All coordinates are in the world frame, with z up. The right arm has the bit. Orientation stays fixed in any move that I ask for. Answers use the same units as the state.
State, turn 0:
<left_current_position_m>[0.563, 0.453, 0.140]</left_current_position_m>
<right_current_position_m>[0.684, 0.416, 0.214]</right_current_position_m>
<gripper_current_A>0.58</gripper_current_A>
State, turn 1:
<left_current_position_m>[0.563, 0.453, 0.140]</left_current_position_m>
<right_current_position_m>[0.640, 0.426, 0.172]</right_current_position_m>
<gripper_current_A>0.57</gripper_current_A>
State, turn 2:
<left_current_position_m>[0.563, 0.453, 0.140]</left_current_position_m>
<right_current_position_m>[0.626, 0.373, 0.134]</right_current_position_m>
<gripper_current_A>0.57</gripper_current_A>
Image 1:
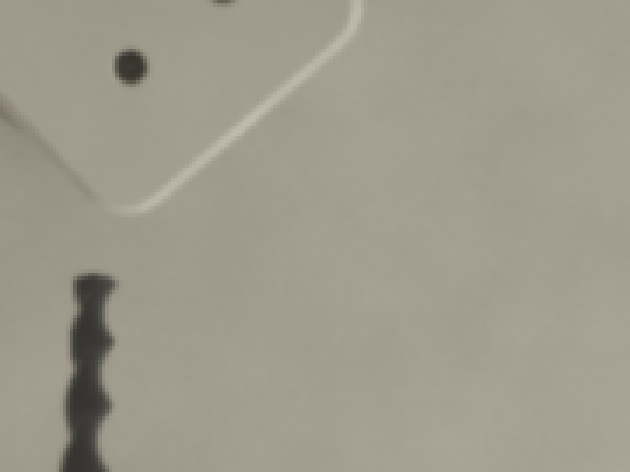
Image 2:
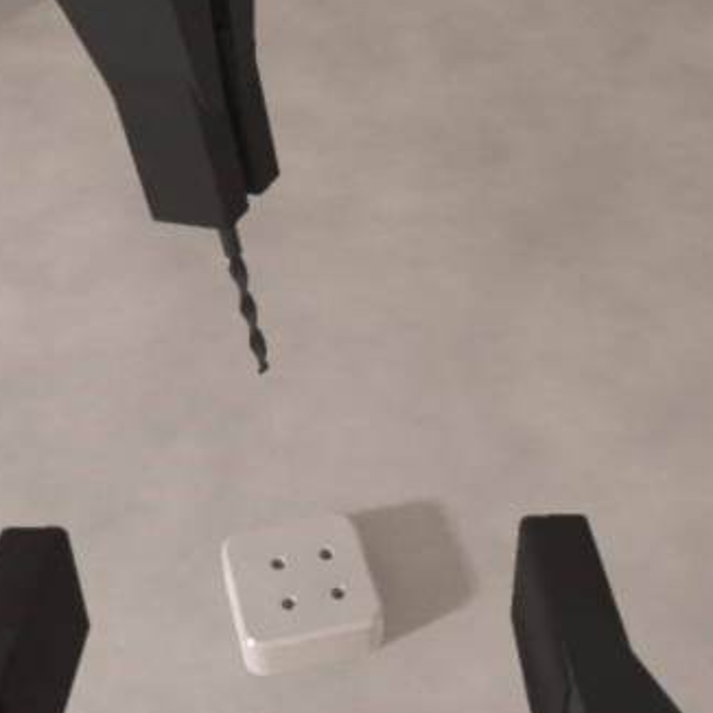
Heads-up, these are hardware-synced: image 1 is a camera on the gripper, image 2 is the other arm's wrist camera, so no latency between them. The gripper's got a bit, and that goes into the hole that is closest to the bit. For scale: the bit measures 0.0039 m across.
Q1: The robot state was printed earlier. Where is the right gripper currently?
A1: [0.626, 0.373, 0.134]
